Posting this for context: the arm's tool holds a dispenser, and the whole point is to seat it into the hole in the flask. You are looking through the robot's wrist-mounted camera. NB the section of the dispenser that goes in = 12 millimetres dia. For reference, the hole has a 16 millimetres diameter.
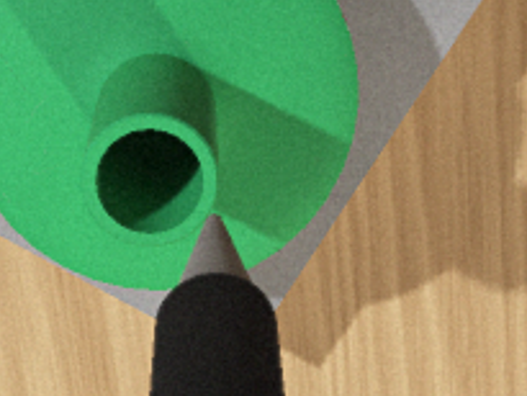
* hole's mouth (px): (149,182)
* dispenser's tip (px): (214,222)
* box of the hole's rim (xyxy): [95, 129, 203, 233]
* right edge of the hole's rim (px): (203,183)
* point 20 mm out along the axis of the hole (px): (144,228)
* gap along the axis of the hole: 16.8 mm
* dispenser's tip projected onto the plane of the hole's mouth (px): (213,183)
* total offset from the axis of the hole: 9.4 mm
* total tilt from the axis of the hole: 0°
